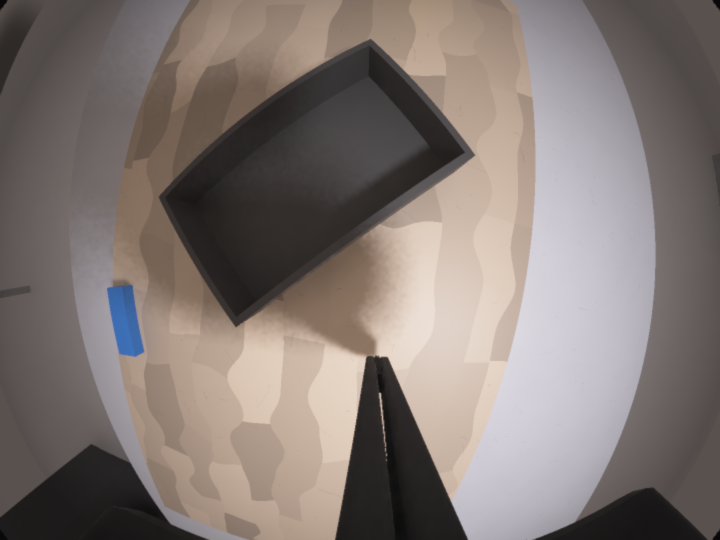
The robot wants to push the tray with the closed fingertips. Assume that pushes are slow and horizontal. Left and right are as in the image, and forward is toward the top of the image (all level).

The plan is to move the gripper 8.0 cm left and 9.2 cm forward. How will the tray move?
It slides, and turns clockwise by about 35° (seen from above).

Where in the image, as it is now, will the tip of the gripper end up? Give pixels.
(237, 204)
